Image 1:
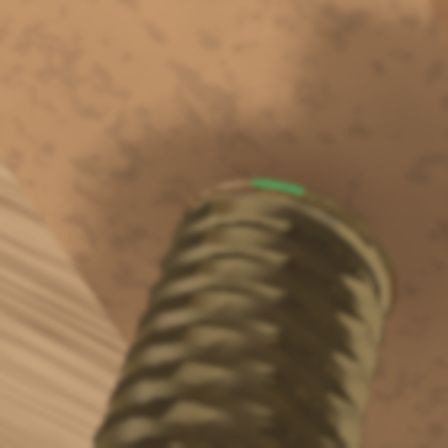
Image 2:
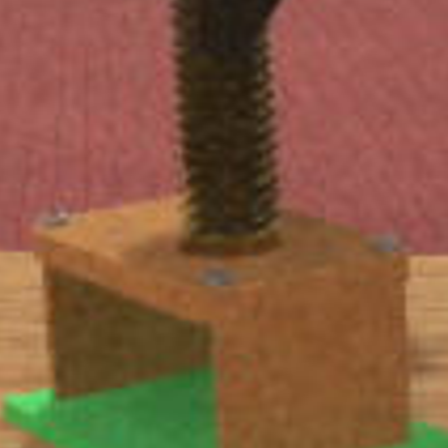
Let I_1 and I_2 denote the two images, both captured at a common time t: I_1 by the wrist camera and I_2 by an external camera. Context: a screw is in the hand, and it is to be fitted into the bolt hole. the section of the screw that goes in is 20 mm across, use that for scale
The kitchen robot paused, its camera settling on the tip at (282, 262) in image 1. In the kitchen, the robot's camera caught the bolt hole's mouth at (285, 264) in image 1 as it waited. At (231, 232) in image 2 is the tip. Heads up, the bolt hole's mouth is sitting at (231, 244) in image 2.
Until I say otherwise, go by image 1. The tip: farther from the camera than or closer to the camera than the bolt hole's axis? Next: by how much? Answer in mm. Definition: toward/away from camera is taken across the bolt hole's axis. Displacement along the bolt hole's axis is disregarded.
Closer, 2.5 mm
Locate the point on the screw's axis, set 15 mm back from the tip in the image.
(235, 419)
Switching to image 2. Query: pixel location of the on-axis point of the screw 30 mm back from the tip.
(222, 74)
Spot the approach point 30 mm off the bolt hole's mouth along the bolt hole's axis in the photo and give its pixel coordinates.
(222, 86)
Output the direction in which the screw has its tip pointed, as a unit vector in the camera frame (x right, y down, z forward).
[0.05, 0.97, 0.22]
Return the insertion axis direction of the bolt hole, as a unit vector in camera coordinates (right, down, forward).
[0.05, 0.97, 0.22]
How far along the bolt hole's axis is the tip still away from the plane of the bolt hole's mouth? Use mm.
1.9 mm
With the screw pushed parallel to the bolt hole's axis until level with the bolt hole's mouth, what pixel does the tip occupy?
(231, 241)
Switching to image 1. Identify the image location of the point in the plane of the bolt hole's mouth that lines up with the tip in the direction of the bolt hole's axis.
(287, 245)
